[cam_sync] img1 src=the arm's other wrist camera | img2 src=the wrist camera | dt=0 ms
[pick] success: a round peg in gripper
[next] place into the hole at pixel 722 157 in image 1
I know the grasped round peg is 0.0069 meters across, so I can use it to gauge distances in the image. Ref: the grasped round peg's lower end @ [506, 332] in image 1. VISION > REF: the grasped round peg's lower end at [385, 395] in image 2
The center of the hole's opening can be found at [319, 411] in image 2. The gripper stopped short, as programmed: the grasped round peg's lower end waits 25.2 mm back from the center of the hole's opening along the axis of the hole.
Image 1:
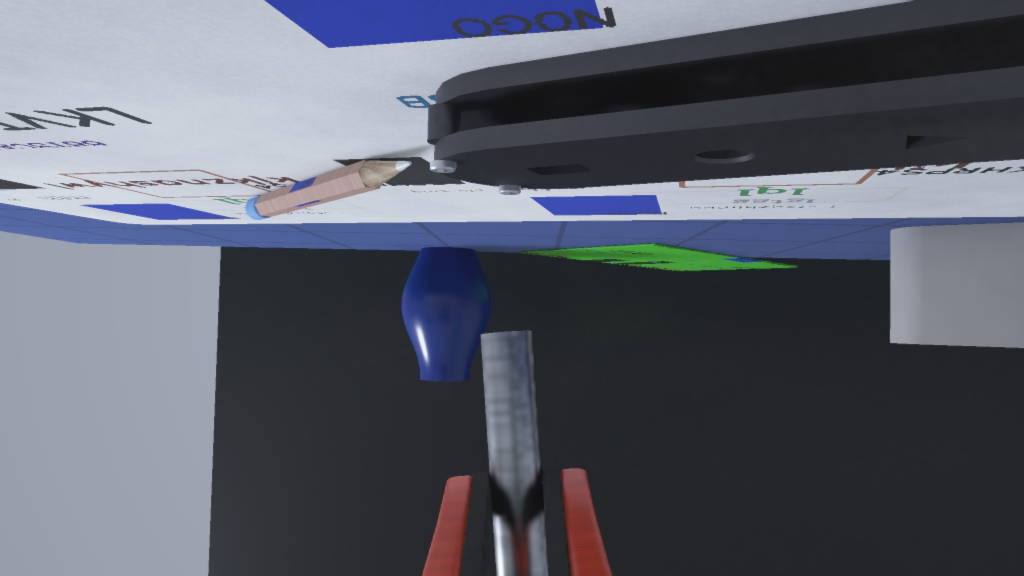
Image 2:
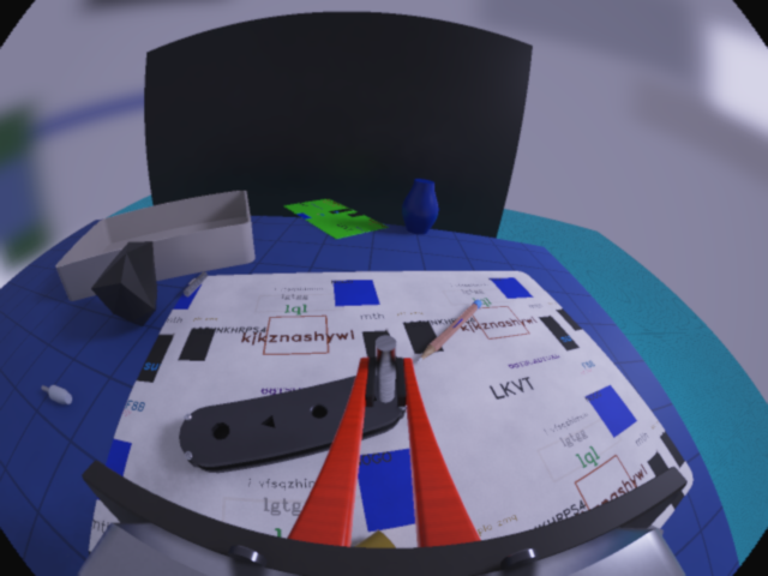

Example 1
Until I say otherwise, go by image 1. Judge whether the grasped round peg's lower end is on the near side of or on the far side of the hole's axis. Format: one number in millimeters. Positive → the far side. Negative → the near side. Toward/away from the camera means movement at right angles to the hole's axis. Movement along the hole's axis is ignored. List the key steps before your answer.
Image 1: tip at [506, 332], hole at [722, 157]
Image 2: tip at [385, 395], hole at [319, 411]
Let g be the gap along the axis, d the offset away from image 1's camera, and s the offset to the right in image 1
s ≈ -29.0 mm
In image 1 it looks 22.2 mm out along the axis: 0.98 g + 0.21 d + 0.03 s = 22.2
In image 2 it looks 2.9 mm out along the axis: 0.53 g + 0.83 d + 0.14 s = 2.9
Solving: g = 25.2 mm, d = -7.7 mm
=> -7.7
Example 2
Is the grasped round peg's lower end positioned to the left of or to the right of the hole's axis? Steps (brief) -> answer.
Tip at [506, 332], hole at [722, 157]
Gap along the axis ≈ 25.2 mm
Pushed straight in, it lands at [510, 146]
Its miss has a component of 212.6 px left
Scale that way ≈ 7.33 px/mm
Offset = 212.6 / 7.33 = 29.0 mm
=> Left
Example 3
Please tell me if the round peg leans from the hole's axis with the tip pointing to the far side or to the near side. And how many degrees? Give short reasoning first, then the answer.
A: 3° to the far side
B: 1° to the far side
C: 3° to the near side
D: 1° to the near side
Tip at [506, 332]
30 mm back along its center line: [522, 563]
If it were straight, that would be at [500, 559]
The difference has a component of 4.7 px to the near side
At about 2.74 px/mm, that's 4.7 / 2.74 = 1.7 mm
Its back end leans asin(1.7 / 30) = 3° that way, so its tip points to the far side
=> A
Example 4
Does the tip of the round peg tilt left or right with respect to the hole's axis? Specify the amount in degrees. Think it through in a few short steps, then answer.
Tip at [506, 332]
30 mm back along its center line: [522, 563]
If it were straight, that would be at [500, 559]
The difference has a component of 23.5 px right
At about 7.57 px/mm, that's 23.5 / 7.57 = 3.1 mm
Its back end leans asin(3.1 / 30) = 6° that way, so its tip points left
=> Left, 6°
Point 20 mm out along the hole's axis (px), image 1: [721, 299]
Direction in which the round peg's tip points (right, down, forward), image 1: [-0.07, -0.99, 0.11]
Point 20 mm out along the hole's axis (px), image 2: [315, 386]
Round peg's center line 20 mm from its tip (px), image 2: [385, 365]
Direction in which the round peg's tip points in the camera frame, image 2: [0.00, 0.80, 0.59]
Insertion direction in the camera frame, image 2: [-0.10, 0.84, 0.54]
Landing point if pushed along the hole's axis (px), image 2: [380, 425]
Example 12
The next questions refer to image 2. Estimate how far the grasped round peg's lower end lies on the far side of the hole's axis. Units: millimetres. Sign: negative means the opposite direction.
-7.0
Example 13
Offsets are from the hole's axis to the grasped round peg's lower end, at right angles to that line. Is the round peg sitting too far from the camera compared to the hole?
No
